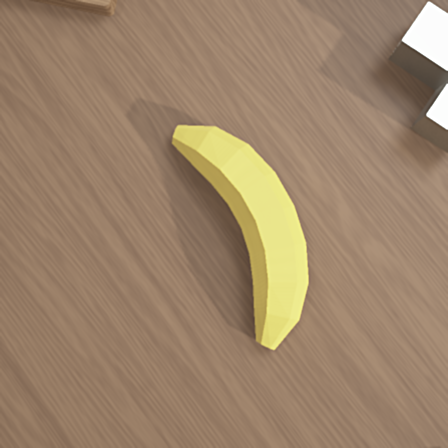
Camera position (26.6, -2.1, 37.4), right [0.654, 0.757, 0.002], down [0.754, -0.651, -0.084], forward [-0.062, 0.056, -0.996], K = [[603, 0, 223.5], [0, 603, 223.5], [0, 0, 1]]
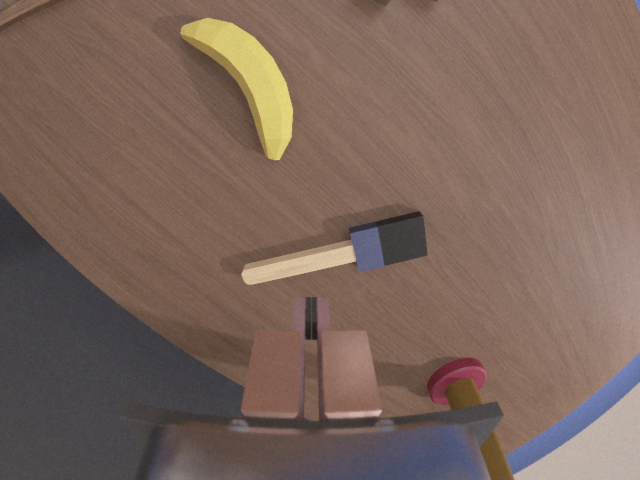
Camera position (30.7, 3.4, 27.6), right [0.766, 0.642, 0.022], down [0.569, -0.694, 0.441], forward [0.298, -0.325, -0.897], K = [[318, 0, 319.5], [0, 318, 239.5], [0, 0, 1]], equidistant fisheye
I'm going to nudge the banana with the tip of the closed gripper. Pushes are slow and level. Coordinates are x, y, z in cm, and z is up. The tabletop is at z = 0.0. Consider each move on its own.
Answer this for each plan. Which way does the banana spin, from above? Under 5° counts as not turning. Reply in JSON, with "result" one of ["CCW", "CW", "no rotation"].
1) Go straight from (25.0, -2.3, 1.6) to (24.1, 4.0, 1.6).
{"result": "CW"}
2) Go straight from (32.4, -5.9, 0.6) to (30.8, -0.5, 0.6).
{"result": "CCW"}
